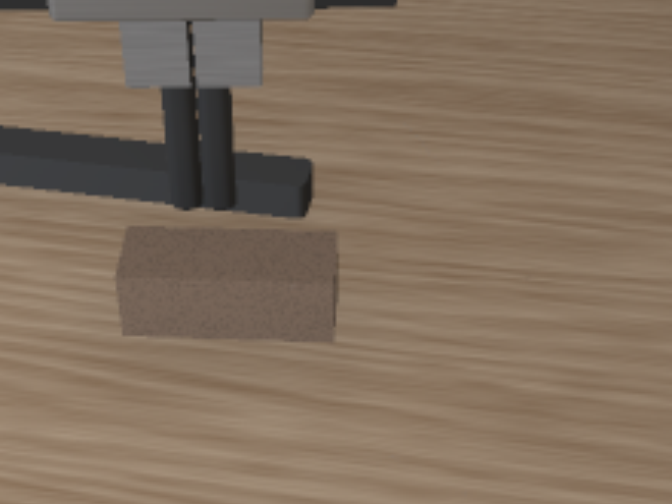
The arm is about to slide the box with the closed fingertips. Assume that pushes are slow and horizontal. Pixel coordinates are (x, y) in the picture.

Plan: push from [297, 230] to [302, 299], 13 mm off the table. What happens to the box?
It slides, and turns clockwise by about 30° (seen from above).
